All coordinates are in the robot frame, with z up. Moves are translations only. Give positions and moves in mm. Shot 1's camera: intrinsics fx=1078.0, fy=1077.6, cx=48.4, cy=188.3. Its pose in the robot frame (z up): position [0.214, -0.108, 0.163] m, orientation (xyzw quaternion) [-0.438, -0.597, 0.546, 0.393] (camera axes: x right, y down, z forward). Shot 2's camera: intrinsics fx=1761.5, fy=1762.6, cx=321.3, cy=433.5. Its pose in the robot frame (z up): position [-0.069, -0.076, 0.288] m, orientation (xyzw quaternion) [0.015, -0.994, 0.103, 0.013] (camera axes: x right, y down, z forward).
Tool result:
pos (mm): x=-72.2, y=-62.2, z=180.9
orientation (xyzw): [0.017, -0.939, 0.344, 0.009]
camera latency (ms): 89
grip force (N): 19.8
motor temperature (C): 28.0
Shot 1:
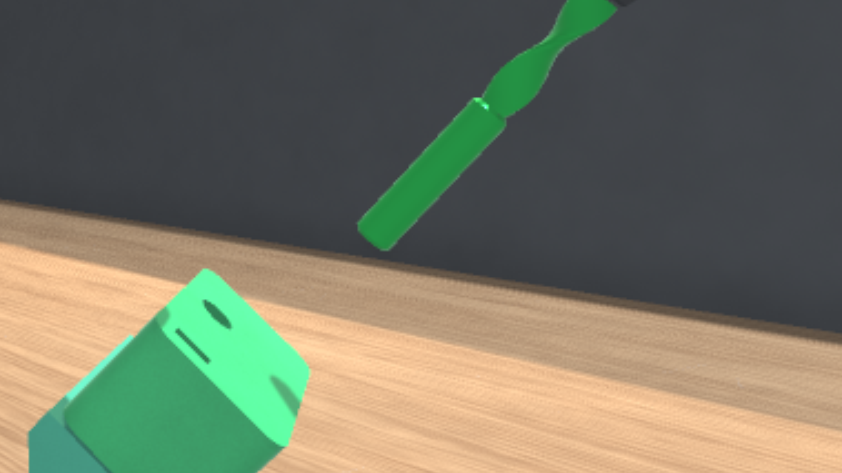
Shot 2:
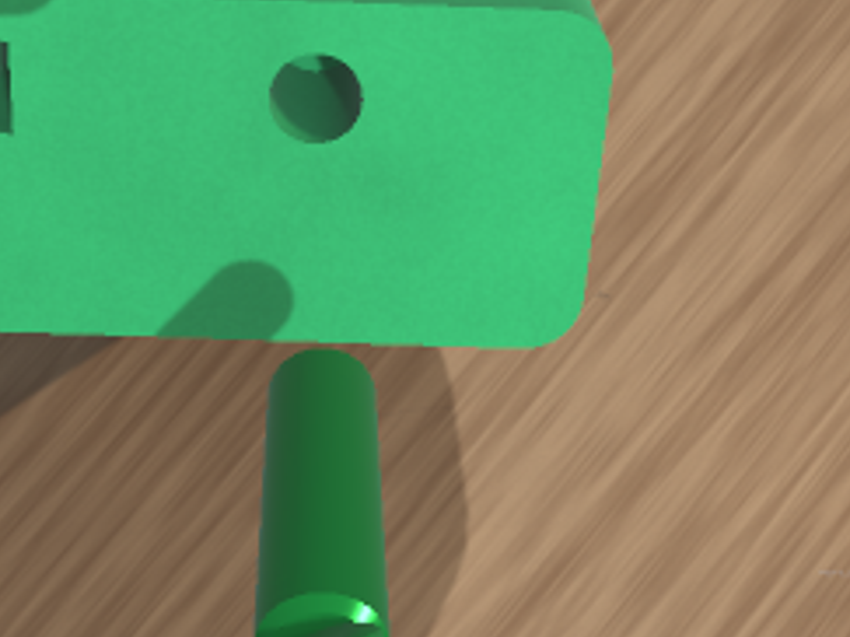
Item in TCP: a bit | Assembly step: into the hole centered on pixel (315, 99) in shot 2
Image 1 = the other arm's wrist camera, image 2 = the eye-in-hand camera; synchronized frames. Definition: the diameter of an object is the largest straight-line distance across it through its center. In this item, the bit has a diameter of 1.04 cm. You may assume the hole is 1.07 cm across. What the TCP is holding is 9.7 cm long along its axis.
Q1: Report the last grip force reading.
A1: 19.8 N

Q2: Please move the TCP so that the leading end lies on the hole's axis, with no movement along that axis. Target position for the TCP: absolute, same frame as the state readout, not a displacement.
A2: x=-71.1, y=-72.2, z=190.2
